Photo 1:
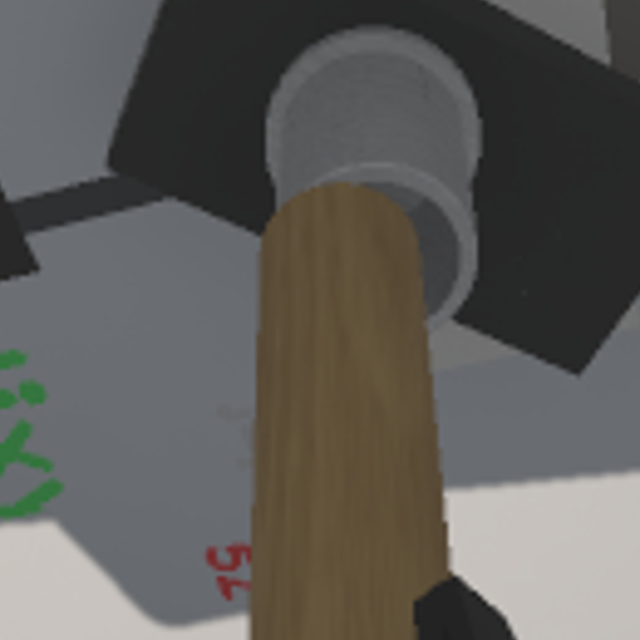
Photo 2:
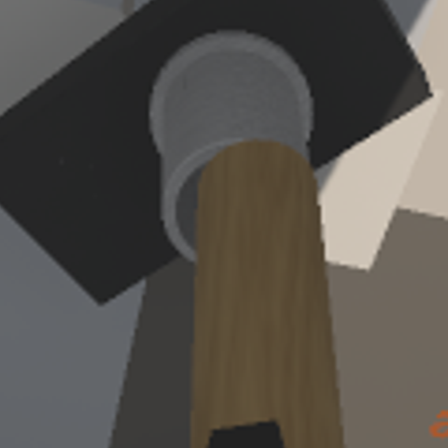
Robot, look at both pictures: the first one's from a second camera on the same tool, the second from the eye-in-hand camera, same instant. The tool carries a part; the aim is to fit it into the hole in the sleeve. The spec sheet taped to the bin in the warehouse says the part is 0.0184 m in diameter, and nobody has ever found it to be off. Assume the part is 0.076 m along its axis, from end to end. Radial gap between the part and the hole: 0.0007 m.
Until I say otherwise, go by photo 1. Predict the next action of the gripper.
Shift the part 4 mm to the right and 1 mm further from the camera. Then slide it straight in.
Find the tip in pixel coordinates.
(339, 257)
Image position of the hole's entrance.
(375, 262)
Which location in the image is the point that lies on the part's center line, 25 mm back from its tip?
(344, 394)
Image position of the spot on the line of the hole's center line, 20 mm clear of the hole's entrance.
(377, 364)
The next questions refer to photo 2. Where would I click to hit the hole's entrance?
(239, 212)
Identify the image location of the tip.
(258, 195)
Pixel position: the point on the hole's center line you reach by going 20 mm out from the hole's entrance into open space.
(246, 293)
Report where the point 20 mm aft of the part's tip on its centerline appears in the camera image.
(261, 277)
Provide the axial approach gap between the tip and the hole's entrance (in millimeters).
0 mm
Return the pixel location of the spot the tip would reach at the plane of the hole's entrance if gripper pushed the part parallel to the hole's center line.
(257, 193)
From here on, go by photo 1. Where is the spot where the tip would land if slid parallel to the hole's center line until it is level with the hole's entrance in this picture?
(339, 255)
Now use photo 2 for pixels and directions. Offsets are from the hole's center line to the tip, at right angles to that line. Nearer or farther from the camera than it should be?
nearer
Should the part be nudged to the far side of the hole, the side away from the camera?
Yes
